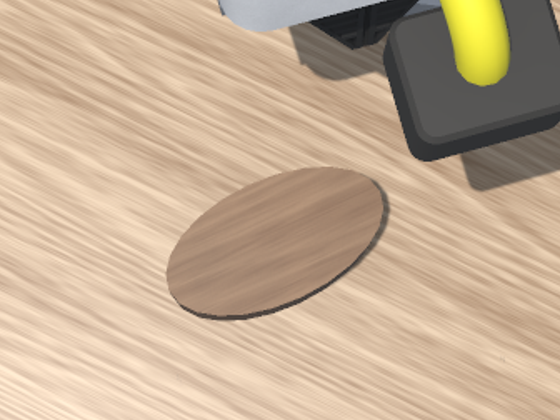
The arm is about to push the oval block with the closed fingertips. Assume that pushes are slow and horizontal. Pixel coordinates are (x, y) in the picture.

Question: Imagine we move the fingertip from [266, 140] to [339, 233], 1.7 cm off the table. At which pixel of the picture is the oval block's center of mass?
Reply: [274, 245]

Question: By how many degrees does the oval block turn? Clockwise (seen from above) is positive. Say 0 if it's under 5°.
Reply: 38
